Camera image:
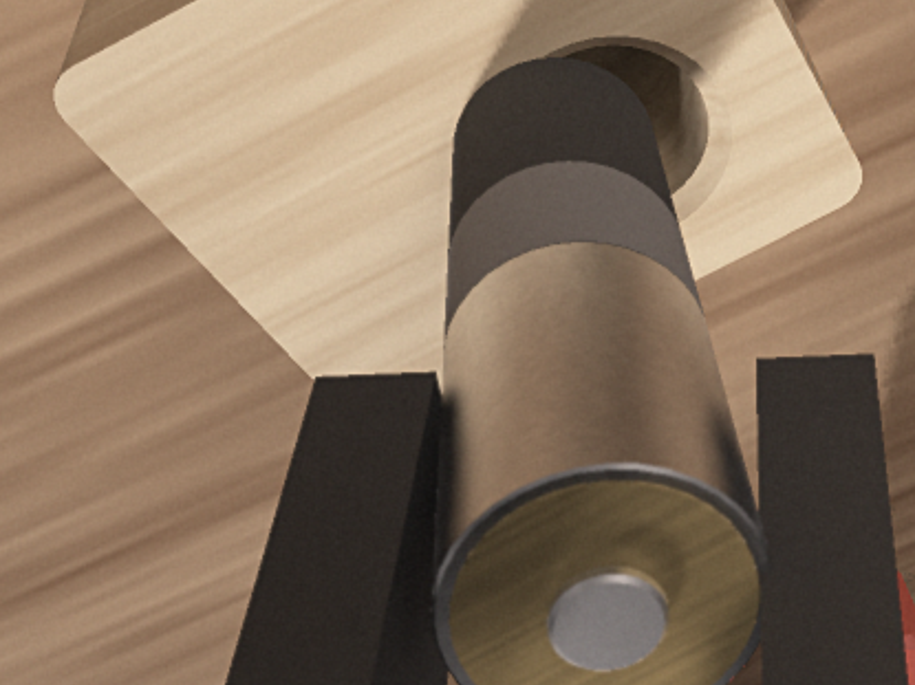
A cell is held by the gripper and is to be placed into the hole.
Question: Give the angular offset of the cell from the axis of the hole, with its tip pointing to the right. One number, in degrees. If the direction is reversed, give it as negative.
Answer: 0.7
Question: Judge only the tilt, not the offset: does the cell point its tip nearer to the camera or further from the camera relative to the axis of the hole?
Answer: Further
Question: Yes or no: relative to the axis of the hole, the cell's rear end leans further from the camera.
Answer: No
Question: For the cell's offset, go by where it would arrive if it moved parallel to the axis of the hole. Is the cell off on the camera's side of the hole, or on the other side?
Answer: the camera's side
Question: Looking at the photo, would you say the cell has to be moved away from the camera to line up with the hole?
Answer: Yes
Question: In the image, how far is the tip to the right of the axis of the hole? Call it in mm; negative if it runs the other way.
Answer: -5
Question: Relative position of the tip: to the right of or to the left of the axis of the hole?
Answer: Left
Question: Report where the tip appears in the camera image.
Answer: (555,151)
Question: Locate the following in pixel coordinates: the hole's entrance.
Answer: (612,145)
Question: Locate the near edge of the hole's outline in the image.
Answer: (596,57)
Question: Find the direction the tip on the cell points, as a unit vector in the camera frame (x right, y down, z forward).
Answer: [-0.20, -0.44, 0.88]
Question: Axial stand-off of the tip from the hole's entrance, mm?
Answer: 2 mm
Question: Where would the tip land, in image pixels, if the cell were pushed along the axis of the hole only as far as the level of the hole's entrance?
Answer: (553,142)
